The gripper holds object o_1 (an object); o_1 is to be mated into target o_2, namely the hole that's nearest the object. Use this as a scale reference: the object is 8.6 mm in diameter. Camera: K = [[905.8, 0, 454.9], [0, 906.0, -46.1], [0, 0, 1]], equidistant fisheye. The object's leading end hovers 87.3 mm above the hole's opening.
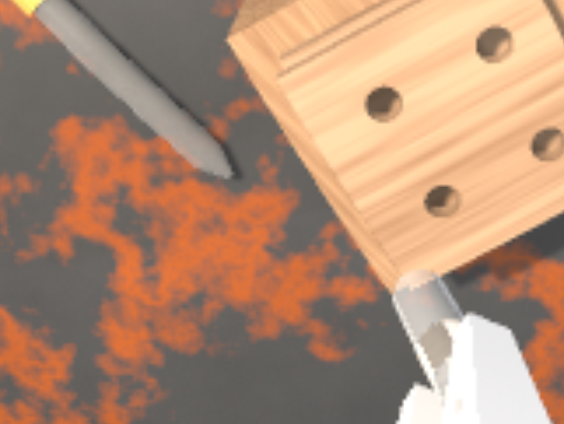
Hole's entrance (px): [384, 104]
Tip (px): [418, 291]
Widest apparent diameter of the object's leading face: 48 px
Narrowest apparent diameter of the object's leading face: 41 px
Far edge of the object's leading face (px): [421, 312]
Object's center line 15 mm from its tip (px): [441, 335]
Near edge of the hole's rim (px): [381, 86]
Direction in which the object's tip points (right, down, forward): [-0.26, -0.09, 0.96]
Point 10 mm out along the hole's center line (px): [386, 118]
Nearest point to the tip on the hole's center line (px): [411, 289]
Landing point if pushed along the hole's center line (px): [388, 106]
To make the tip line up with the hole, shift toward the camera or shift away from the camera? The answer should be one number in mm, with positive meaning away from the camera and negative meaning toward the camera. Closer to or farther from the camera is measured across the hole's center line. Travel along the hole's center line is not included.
-1
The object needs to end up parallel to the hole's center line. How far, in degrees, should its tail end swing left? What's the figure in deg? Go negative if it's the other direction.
9
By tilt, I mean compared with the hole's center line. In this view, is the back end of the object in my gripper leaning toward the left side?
No
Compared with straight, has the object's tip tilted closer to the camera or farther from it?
Farther from the camera.
